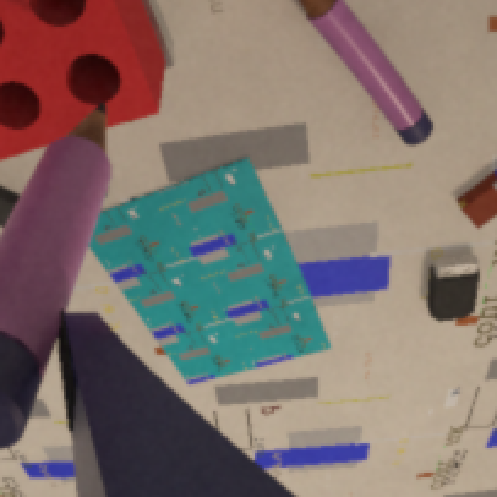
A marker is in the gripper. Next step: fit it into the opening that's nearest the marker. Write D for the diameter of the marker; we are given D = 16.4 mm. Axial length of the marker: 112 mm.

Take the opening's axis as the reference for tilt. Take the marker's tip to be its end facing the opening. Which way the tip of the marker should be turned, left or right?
It should be turned to the left.

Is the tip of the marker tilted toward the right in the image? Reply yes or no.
yes

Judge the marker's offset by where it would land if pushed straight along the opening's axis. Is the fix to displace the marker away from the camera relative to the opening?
Yes

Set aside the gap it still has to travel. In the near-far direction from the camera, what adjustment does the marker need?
Move it farther from the camera.

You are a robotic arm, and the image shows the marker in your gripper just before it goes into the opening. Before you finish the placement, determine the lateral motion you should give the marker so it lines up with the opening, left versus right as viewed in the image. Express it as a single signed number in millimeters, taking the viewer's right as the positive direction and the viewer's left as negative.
-5.3 mm

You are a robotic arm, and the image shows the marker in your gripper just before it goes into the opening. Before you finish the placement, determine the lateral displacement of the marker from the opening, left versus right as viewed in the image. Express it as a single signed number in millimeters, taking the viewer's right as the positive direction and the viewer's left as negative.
+5.3 mm

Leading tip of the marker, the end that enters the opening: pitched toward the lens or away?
Toward the lens
